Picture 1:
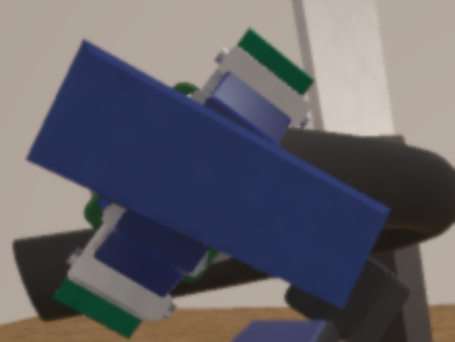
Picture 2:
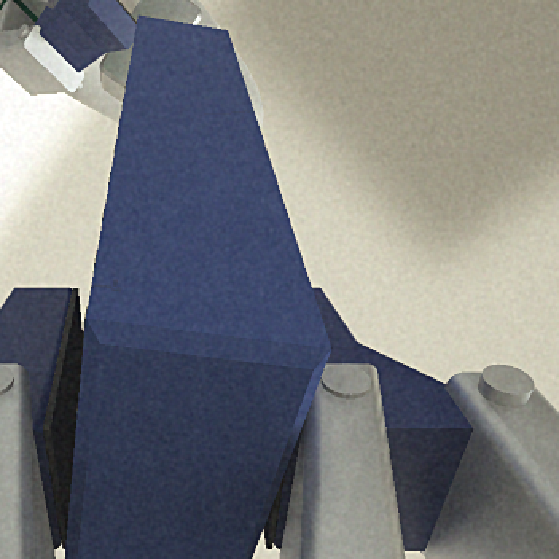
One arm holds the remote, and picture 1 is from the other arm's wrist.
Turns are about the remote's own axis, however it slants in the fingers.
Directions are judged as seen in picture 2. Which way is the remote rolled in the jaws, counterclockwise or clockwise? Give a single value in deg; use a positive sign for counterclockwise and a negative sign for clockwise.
-9
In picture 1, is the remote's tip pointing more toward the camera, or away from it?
Toward
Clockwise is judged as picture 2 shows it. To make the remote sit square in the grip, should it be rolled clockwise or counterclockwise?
Counterclockwise
